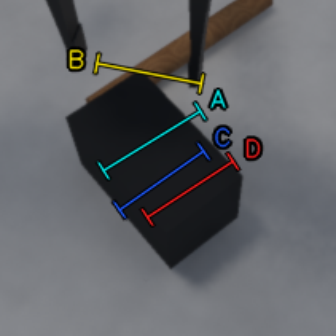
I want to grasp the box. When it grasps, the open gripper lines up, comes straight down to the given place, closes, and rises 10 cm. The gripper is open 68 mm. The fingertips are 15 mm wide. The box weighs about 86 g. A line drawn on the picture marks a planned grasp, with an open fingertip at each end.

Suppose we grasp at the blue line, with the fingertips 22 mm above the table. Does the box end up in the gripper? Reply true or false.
true
